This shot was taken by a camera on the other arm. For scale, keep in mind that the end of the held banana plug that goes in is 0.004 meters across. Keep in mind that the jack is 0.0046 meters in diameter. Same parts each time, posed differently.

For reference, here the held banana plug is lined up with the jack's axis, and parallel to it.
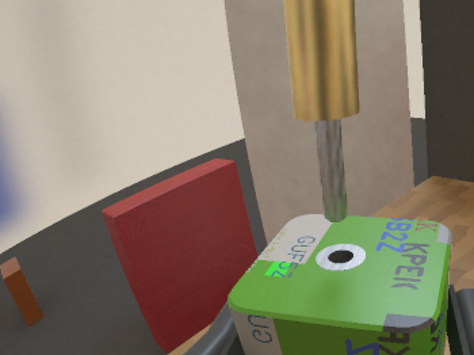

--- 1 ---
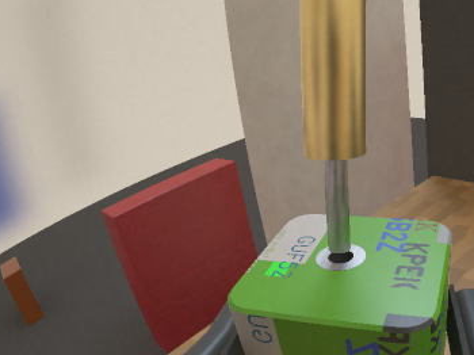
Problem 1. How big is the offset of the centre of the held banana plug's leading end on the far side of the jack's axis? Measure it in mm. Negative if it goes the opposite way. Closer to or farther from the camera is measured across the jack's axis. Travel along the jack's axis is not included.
+1.5
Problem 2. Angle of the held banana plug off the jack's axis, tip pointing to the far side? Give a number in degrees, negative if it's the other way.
-4

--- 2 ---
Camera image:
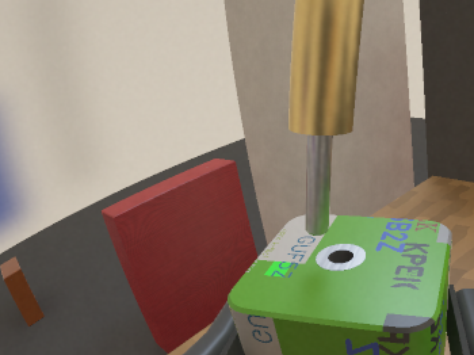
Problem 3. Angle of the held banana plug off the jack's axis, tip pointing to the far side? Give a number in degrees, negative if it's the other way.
-1

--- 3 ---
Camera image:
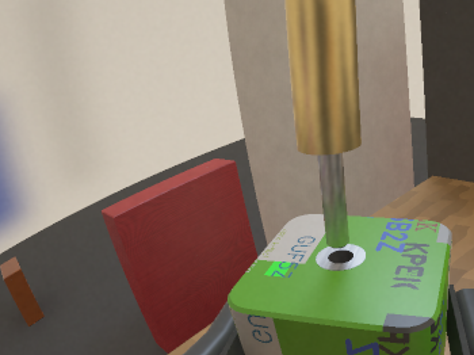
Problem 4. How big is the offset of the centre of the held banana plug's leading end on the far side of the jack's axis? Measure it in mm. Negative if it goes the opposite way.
+0.1
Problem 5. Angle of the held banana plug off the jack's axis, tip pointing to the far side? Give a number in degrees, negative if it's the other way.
0

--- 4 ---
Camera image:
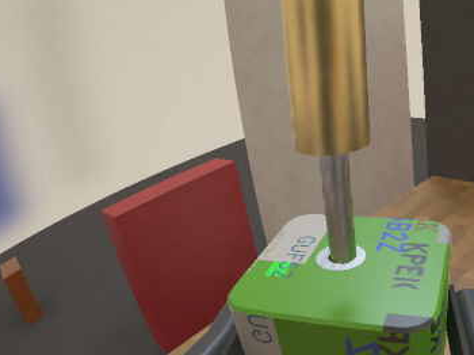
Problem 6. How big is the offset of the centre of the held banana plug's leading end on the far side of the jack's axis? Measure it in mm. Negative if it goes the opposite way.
-9.4
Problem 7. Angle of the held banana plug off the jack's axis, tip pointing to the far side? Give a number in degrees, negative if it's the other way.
0

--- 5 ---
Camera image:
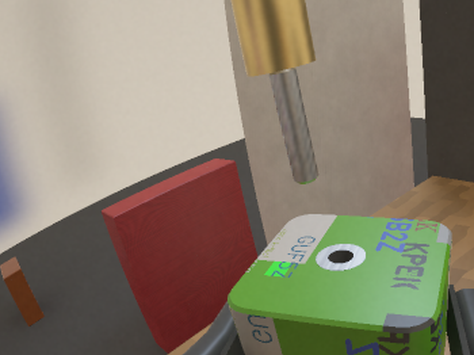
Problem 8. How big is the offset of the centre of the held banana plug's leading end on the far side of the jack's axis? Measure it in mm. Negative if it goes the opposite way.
-1.7
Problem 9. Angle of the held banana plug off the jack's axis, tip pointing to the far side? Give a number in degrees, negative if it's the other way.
0

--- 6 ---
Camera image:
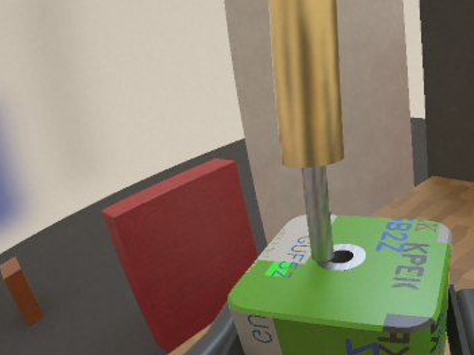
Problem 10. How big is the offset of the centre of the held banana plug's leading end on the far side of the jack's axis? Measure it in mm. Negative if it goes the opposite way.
-0.5
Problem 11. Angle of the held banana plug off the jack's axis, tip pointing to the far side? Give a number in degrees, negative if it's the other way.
-4

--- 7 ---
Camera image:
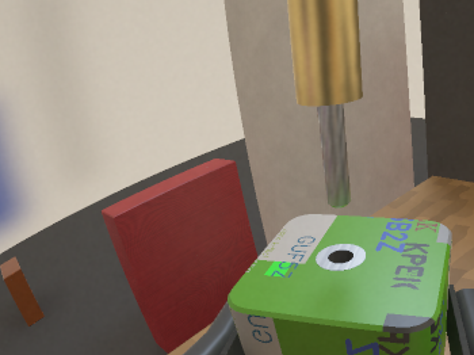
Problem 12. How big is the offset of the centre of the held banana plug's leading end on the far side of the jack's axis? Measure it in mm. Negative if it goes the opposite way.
+0.9
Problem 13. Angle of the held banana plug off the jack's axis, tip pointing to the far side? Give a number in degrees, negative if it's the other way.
+1
